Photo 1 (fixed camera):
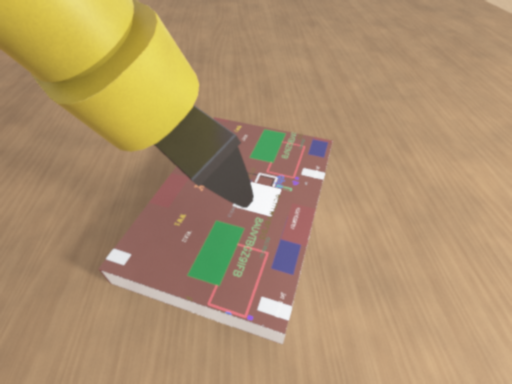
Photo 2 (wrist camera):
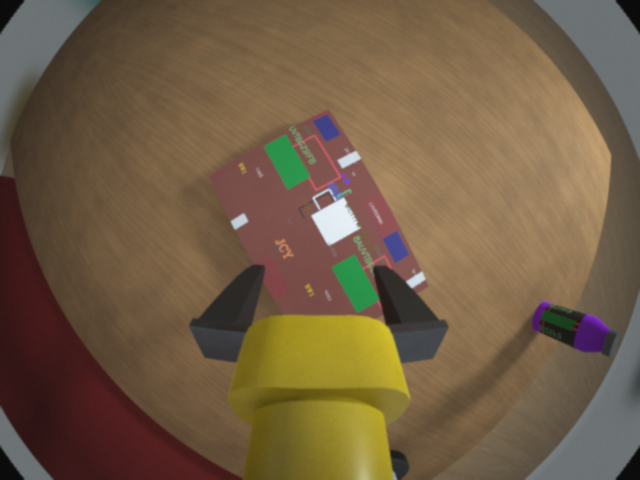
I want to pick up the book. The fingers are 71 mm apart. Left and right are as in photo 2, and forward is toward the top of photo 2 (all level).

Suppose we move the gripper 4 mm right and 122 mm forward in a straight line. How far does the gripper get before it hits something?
All the way
